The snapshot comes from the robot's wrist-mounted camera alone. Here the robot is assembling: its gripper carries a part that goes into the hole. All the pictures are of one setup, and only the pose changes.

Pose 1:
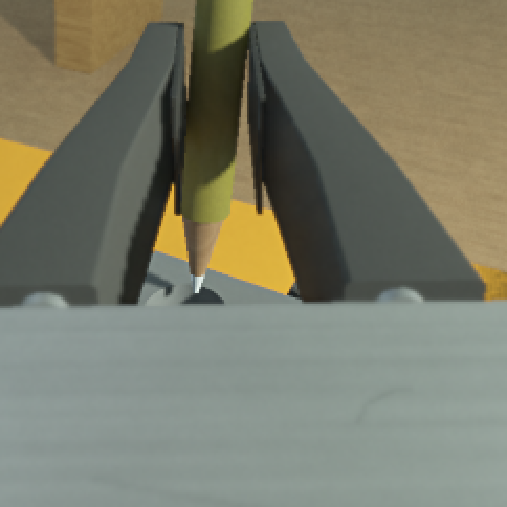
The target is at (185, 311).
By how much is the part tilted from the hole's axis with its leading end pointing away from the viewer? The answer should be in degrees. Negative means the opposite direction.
-5

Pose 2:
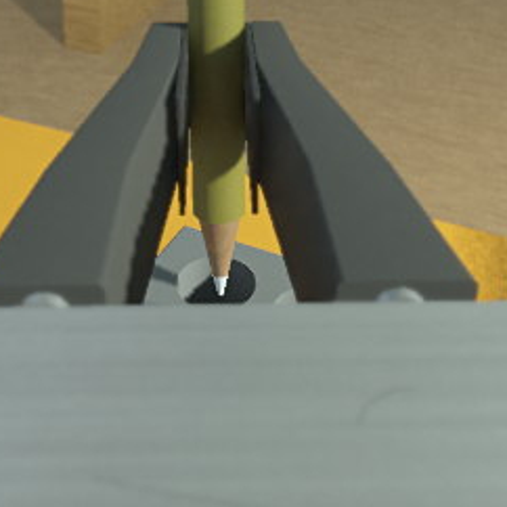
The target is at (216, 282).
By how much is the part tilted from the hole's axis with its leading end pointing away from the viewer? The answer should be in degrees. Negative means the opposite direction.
-7

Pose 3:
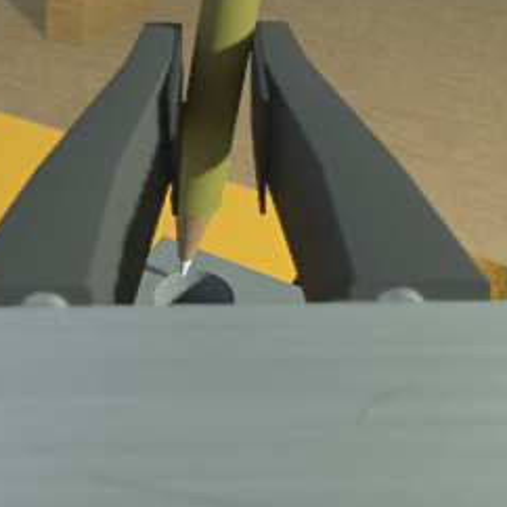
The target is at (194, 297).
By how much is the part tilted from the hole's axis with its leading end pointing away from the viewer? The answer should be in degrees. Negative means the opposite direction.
0

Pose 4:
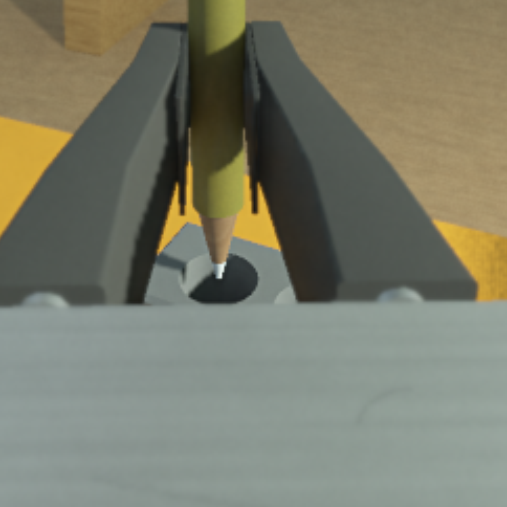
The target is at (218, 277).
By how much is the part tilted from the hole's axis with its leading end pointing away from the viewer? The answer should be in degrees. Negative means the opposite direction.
0

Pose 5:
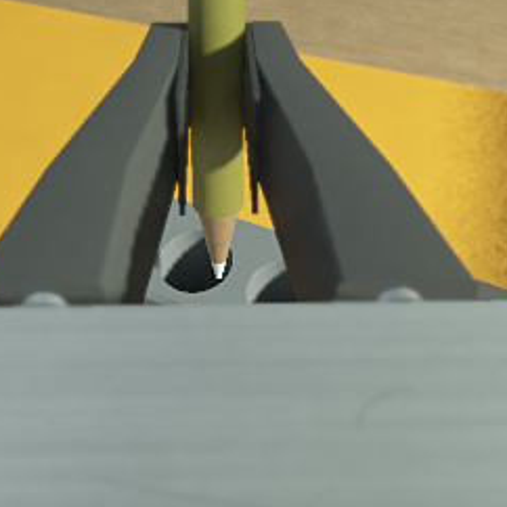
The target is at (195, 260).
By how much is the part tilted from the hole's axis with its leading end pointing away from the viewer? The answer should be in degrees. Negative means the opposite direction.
-13

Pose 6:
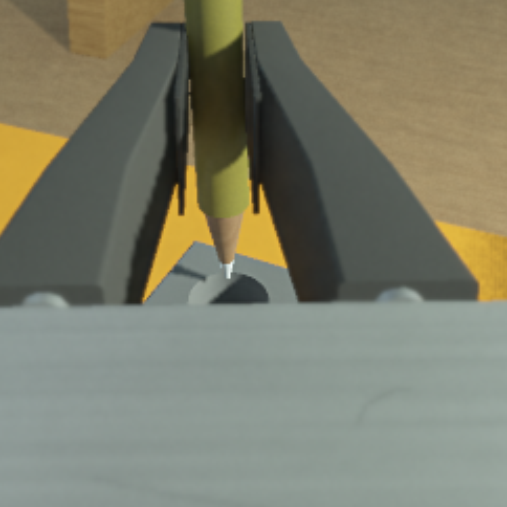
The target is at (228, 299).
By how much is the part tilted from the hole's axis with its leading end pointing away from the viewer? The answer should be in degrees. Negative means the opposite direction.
0

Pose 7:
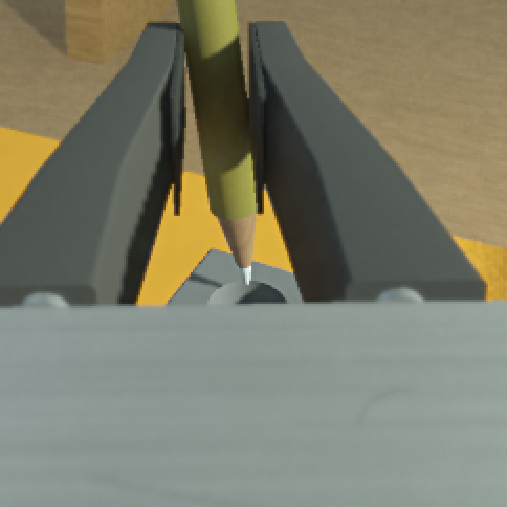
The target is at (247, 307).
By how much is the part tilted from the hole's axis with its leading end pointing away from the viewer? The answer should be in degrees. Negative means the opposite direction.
-2
